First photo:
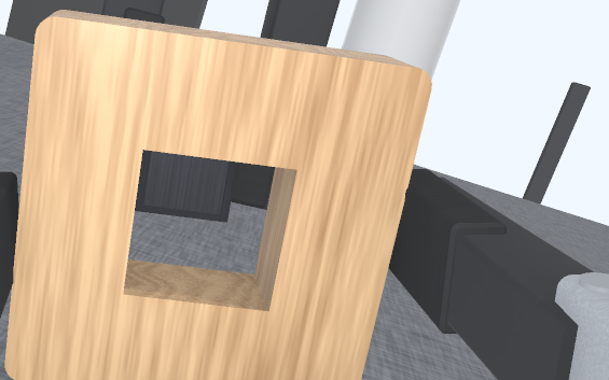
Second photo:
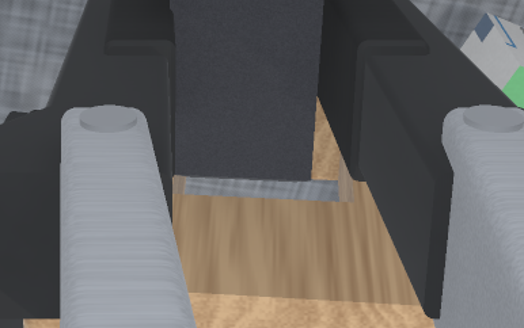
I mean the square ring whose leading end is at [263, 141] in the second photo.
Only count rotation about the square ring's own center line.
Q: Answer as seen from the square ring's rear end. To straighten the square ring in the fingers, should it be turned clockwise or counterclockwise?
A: Counterclockwise
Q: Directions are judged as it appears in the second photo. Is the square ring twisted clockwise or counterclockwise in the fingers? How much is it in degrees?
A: 7.9 deg counterclockwise
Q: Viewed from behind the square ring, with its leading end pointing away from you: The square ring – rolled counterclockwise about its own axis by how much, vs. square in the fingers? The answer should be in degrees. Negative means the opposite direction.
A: -7.9
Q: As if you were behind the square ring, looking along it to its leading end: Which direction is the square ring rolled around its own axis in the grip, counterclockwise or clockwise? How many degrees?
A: 7.9 deg clockwise
